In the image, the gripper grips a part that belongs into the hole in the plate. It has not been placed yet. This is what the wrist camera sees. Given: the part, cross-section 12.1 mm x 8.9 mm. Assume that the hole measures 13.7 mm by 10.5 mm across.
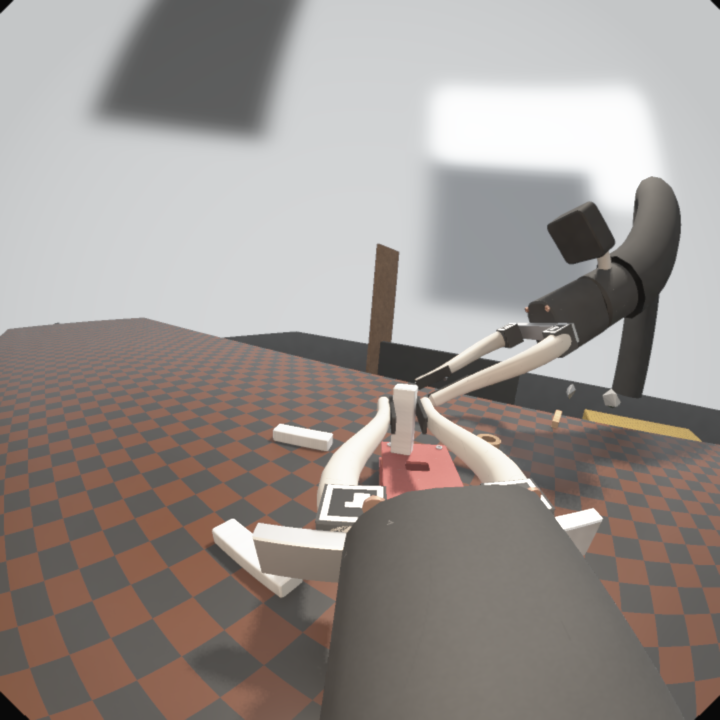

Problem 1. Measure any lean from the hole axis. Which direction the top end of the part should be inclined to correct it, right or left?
It should be inclined to the right.
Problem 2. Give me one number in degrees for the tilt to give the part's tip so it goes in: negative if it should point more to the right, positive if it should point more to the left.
+4°
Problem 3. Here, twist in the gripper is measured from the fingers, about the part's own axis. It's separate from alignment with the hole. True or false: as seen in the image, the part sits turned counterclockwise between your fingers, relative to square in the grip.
False
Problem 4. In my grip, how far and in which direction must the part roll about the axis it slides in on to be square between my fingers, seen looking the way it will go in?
18° counterclockwise
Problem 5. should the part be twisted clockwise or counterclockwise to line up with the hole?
counterclockwise
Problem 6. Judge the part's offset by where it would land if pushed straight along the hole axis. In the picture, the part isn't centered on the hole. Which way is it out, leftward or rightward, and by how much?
Leftward, 10.3 mm
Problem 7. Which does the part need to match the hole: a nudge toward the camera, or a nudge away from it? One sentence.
It needs a nudge toward the camera.
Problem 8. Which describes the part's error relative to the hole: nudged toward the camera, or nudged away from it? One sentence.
It's nudged away from the camera.
